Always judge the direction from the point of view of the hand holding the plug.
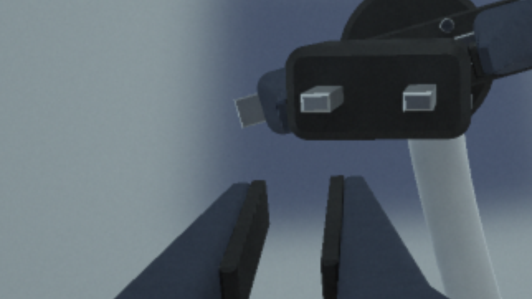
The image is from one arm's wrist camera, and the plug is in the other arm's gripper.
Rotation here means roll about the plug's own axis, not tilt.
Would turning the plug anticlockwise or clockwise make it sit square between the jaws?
clockwise
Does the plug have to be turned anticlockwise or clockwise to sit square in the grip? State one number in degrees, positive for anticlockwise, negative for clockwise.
-15
